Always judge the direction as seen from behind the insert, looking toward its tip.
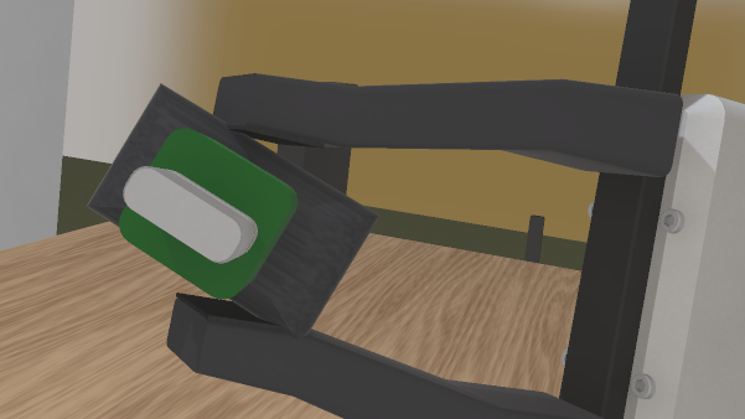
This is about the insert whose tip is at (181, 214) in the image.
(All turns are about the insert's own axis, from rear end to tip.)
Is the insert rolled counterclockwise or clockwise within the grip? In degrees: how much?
counterclockwise, 20°
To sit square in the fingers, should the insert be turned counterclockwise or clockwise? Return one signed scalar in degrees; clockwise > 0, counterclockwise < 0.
+20
